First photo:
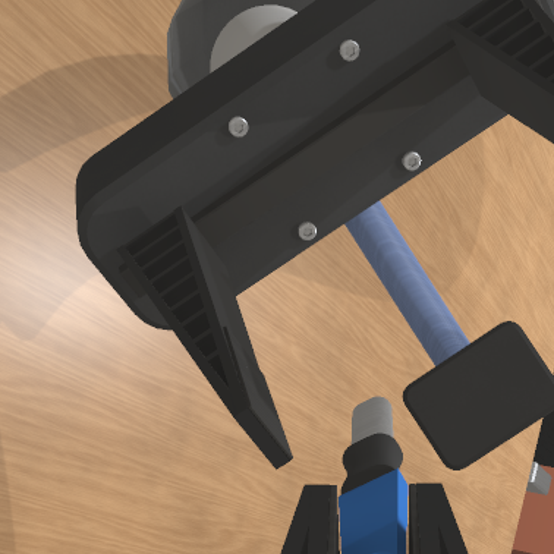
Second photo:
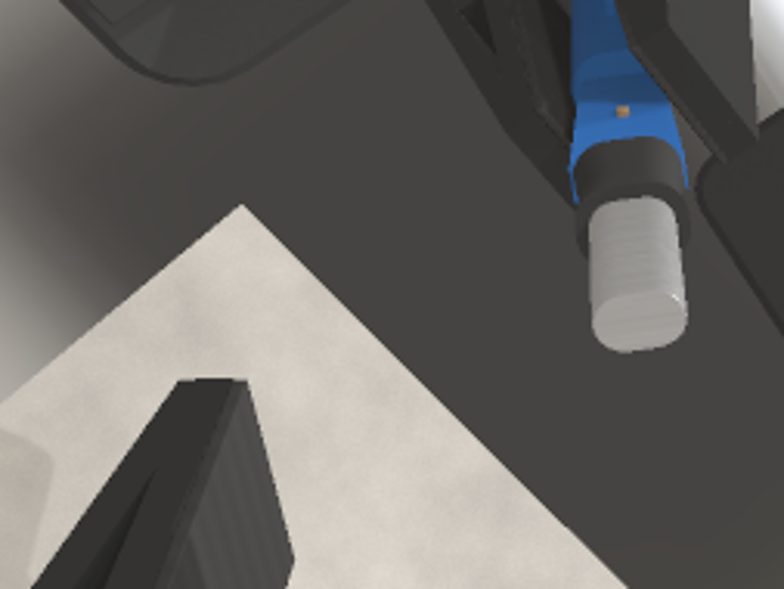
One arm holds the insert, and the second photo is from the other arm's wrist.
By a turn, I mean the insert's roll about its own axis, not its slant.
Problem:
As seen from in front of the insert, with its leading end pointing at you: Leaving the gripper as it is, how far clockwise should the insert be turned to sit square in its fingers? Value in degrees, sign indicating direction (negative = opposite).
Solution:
-27
